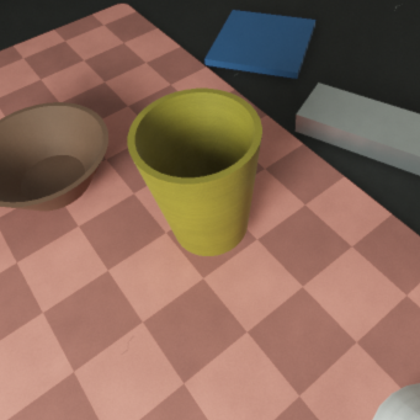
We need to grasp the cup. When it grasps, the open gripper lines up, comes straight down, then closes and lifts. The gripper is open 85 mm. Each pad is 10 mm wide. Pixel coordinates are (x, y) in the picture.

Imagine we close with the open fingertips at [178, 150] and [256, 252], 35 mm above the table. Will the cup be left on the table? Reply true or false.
false
